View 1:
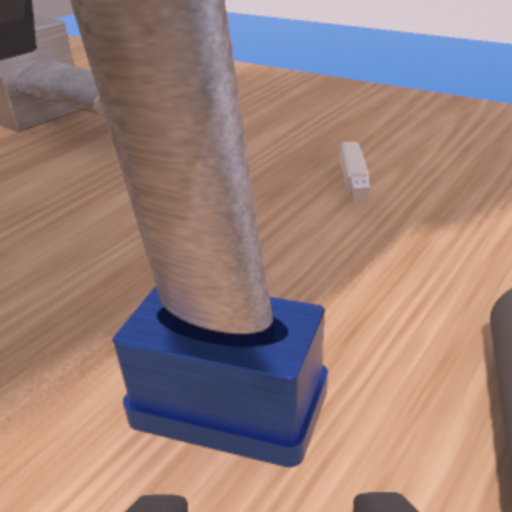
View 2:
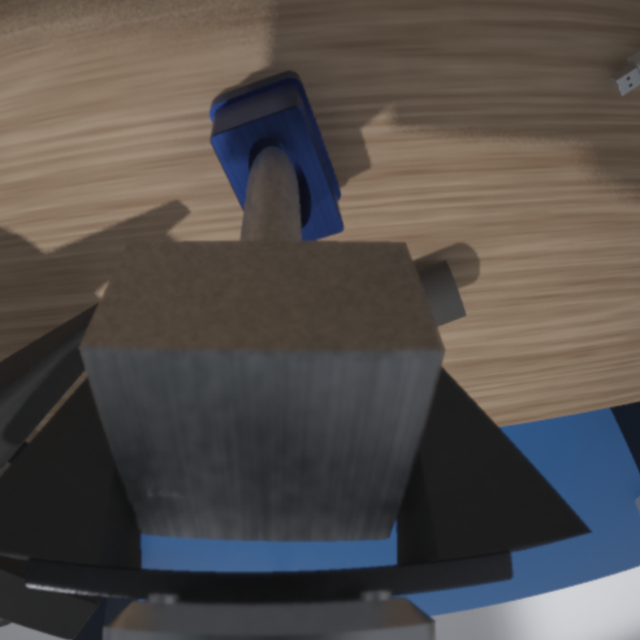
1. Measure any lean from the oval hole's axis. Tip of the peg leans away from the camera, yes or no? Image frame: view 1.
No

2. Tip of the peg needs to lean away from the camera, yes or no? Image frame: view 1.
Yes

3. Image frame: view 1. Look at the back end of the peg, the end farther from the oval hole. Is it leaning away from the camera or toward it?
Away

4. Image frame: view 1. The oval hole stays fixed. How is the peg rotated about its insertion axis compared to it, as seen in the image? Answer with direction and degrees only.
clockwise 20 degrees

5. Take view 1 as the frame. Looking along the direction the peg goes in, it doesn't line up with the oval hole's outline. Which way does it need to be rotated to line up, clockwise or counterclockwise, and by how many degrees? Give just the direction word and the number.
counterclockwise 20

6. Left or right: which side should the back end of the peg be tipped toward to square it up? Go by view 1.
Right

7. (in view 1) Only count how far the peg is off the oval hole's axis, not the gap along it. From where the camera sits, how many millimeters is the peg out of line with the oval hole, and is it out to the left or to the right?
1.6 mm, to the left

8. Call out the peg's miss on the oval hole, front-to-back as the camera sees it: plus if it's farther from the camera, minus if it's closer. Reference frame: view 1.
-2.6 mm

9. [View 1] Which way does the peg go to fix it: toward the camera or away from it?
Away from the camera, 2.6 mm.
